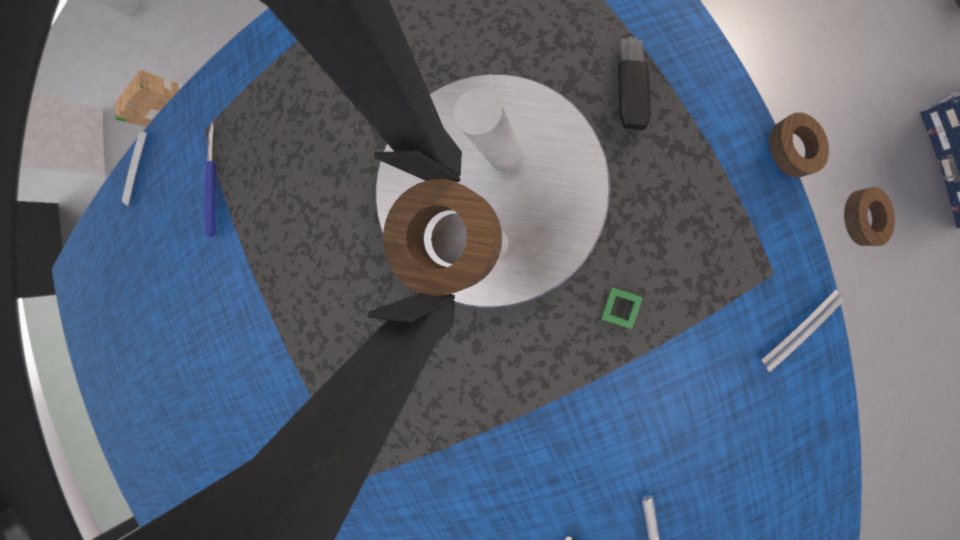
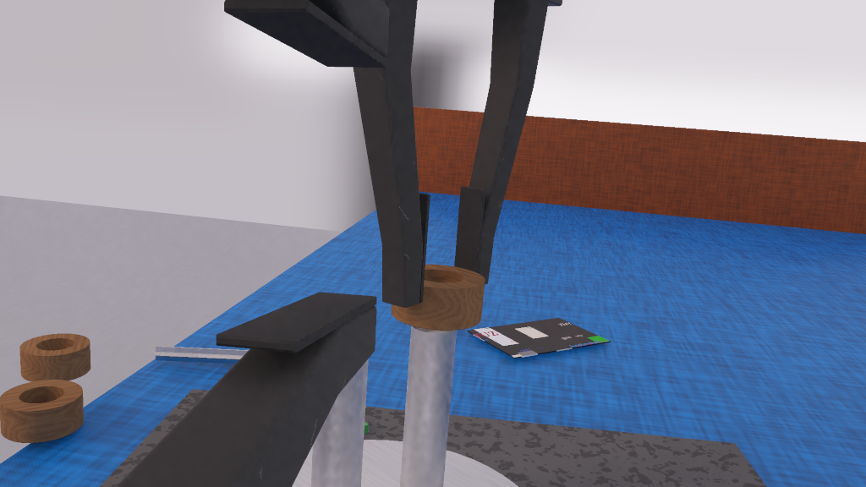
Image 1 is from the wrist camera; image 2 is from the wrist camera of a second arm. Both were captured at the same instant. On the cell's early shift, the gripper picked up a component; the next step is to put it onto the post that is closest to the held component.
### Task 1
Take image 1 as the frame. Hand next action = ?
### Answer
It's lined up and straight, so guide it straight on.
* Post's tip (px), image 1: (455, 238)
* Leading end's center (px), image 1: (450, 238)
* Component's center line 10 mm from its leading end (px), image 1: (441, 237)
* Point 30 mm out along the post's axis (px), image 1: (425, 235)
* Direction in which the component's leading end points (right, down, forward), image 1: [0.21, -0.05, 0.98]
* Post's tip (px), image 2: (434, 325)
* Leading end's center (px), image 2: (436, 315)
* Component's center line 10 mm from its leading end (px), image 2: (438, 289)
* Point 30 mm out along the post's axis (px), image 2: (440, 248)
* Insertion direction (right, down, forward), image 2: [-0.07, 0.97, 0.21]
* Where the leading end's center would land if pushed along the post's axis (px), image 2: (435, 325)
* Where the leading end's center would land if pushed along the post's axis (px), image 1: (454, 239)
